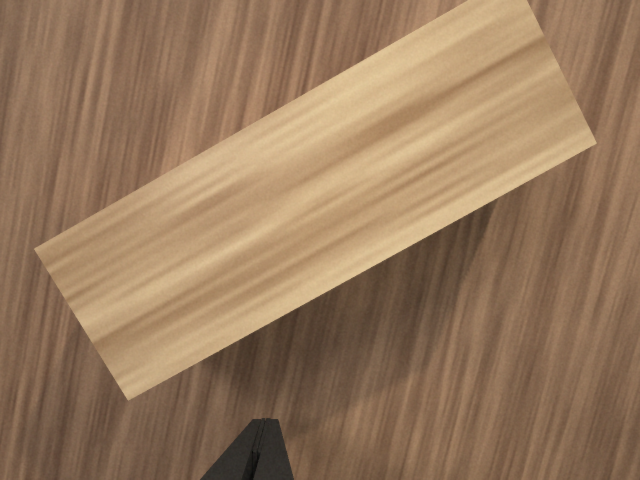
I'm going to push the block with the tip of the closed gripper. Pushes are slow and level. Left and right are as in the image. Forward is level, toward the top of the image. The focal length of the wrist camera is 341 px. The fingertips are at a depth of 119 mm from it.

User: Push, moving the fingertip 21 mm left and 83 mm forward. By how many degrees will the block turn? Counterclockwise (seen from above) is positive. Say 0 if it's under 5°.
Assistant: -34

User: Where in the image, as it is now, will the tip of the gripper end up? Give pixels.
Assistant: [200, 193]

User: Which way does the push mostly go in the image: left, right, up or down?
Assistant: up

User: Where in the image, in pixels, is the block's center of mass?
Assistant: [313, 199]
